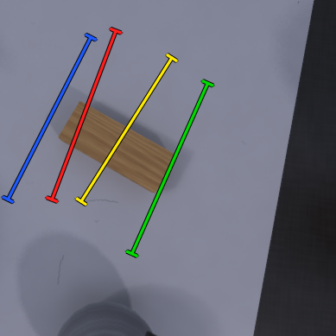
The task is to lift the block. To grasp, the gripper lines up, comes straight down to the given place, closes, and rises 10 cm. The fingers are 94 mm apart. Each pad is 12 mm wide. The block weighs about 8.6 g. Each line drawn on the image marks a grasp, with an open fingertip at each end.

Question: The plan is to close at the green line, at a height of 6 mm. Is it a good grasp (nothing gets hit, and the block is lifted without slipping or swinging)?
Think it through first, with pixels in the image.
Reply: Open fingertips: (131, 253) and (207, 83)
Way in: clear.
The fingers overlap it by 7 mm from their tips.
Width at the pads: 20 mm
Once gripped, the pads press on it head-on.
Weight: about 8.6 g
Center of mass: (116, 147), 26 mm horizontally from the middle of where it's gripped
The pads can hold that.
Answer: Yes.
